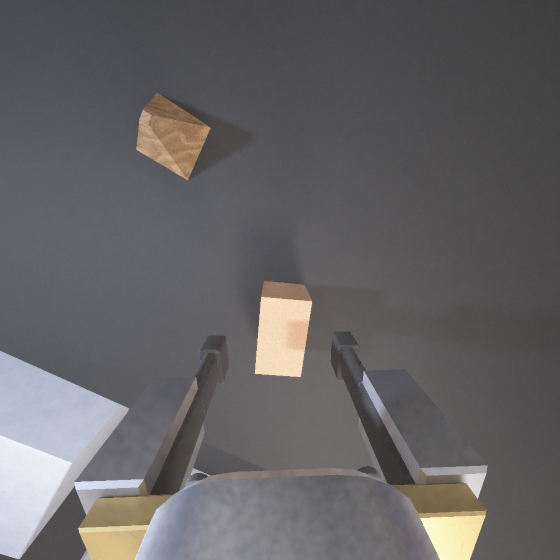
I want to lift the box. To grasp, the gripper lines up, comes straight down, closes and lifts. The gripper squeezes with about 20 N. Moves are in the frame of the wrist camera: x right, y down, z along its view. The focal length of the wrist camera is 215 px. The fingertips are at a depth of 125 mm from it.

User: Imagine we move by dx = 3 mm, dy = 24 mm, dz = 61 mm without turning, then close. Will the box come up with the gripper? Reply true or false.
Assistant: true
